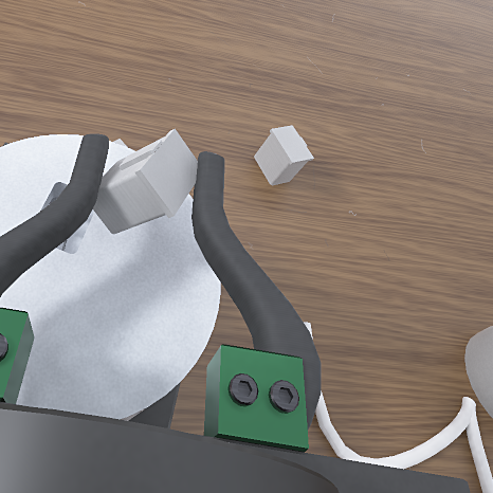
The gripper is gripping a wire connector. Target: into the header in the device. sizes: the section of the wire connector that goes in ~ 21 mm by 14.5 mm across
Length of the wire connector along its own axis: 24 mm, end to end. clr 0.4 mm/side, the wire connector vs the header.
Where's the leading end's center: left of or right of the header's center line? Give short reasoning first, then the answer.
Leading end at (115, 196), header at (65, 216)
Gap along the axis ≈ 10.6 mm
Pushed straight in, it lands at (108, 213)
Its miss has a component of 40.2 px right
Scale that way ≈ 3.21 px/mm
Offset = 40.2 / 3.21 = 12.5 mm
=> right
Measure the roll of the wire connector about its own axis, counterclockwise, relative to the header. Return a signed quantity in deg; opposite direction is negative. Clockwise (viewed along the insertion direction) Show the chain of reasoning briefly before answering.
Across its leading end, its midline runs from (101, 177) to (129, 214)
Matched to the header, that would run from (98, 181) to (132, 210)
So it's rolled about 16° clockwise
=> -16
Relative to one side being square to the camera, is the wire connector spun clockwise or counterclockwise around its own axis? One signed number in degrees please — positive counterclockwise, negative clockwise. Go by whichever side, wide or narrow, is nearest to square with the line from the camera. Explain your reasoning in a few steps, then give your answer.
Across its leading end, its midline runs from (101, 177) to (129, 214)
Square to the camera, that would run from (105, 174) to (125, 218)
So it's rolled about 19° counterclockwise
=> 19
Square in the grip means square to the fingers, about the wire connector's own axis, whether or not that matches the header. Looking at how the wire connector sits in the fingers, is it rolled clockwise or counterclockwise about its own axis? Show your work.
Across its leading end, its midline runs from (101, 177) to (129, 214)
Square in the fingers, that would run from (97, 185) to (133, 207)
So it's rolled about 26° clockwise
=> clockwise
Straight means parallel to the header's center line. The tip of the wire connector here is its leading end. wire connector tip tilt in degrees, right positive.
-30
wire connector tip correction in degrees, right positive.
30
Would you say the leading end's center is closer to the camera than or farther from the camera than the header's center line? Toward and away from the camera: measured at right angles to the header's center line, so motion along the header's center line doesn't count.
farther
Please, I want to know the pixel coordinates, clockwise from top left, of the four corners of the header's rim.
(56, 180), (100, 198), (75, 255), (26, 236)
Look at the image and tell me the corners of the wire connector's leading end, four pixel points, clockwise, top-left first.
(118, 159), (144, 195), (113, 236), (82, 197)
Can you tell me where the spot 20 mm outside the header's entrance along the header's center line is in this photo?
(74, 181)
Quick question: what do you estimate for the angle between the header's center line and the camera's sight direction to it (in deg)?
29
